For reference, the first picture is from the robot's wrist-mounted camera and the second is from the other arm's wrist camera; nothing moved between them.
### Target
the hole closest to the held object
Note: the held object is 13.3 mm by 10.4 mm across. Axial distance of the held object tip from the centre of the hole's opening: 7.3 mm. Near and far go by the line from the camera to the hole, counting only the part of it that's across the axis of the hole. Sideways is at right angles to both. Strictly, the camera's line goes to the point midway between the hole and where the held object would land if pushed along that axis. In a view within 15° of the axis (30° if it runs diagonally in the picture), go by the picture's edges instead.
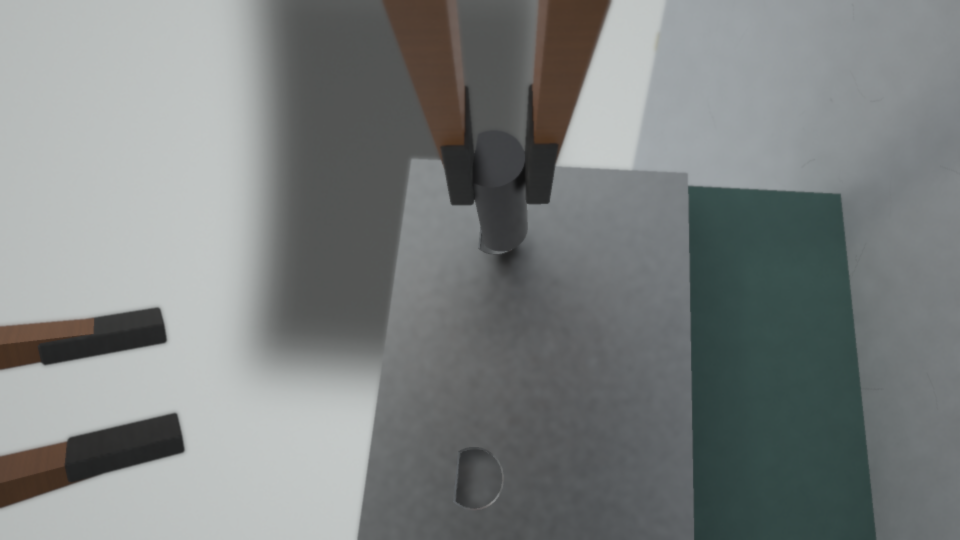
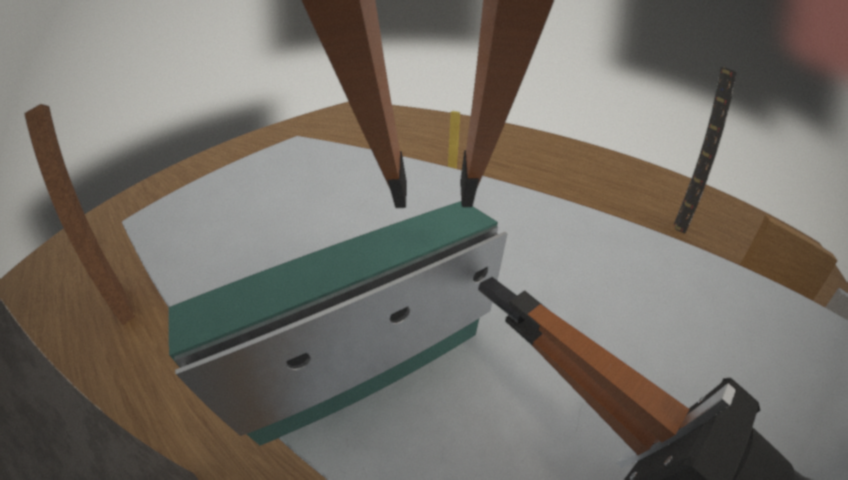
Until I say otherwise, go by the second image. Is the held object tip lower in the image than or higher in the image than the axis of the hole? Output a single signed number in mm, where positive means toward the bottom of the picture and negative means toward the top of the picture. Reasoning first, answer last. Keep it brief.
Leading end at (485, 283), hole at (480, 274)
Gap along the axis ≈ 7.3 mm
Pushed straight in, it lands at (478, 277)
Its miss has a component of 4.5 px toward the bottom of the picture
Scale that way ≈ 1.48 px/mm
Offset = 4.5 / 1.48 = 3.0 mm
=> 3.0
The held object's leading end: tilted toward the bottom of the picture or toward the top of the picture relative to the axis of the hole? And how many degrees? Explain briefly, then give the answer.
Leading end at (485, 283)
20 mm back along its center line: (507, 300)
If it were straight, that would be at (506, 301)
The difference has a component of 0.7 px toward the top of the picture
At about 1.59 px/mm, that's 0.7 / 1.59 = 0.4 mm
Its tail end leans asin(0.4 / 20) = 1° that way, so its leading end points toward the bottom of the picture
=> 1 deg down
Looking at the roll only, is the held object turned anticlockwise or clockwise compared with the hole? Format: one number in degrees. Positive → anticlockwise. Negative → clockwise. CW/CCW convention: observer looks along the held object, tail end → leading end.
-3
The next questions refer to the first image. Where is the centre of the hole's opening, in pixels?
(495, 229)
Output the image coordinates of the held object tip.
(501, 227)
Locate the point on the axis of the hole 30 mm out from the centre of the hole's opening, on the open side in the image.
(491, 177)
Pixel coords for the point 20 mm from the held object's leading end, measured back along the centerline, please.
(497, 192)
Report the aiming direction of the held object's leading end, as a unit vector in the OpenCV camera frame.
[0.09, 0.33, 0.94]
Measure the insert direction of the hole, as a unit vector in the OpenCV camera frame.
[0.06, 0.33, 0.94]
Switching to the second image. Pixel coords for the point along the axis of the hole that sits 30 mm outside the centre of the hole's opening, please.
(512, 299)
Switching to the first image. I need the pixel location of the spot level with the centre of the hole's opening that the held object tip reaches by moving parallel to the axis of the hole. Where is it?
(502, 238)
